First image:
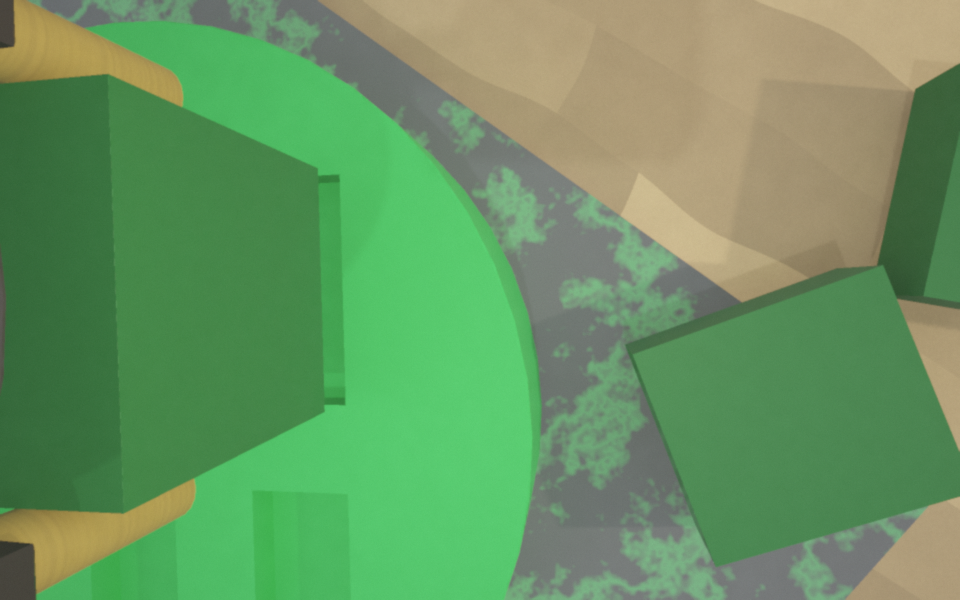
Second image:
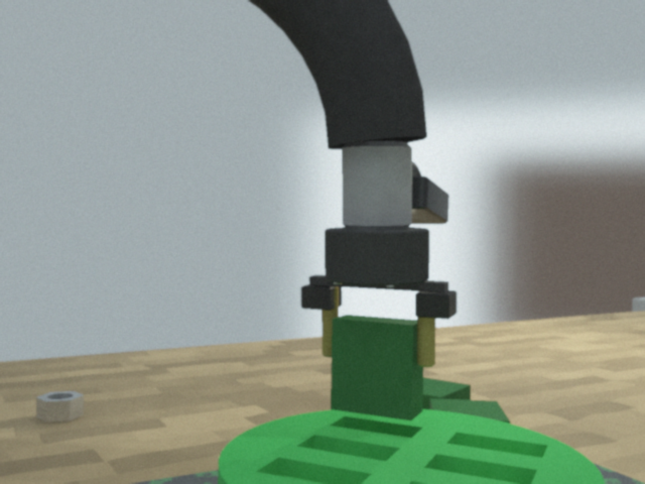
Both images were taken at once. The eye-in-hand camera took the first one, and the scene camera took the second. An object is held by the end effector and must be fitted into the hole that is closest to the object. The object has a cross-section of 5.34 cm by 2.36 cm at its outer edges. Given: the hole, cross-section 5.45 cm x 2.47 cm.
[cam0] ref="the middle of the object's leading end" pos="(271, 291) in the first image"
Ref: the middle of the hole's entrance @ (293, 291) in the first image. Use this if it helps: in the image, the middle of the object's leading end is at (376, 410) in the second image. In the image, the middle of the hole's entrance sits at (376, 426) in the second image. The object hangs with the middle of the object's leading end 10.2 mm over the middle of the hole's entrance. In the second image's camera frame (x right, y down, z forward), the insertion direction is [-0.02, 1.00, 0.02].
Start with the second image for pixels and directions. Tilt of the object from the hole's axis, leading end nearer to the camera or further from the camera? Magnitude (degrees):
0.0°

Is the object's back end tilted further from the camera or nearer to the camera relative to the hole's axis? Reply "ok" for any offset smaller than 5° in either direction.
ok
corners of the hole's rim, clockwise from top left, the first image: (242, 179), (339, 174), (345, 405), (249, 404)
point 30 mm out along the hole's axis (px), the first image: (217, 292)
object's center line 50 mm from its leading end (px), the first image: (84, 296)
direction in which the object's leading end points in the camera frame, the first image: [0.16, -0.03, 0.99]
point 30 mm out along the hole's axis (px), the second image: (377, 379)
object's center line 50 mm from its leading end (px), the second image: (378, 331)
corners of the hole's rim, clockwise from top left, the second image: (329, 425), (344, 416), (423, 427), (411, 438)
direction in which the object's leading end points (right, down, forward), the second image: [-0.02, 1.00, 0.02]
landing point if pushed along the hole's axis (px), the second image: (376, 426)
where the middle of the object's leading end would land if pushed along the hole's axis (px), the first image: (293, 291)
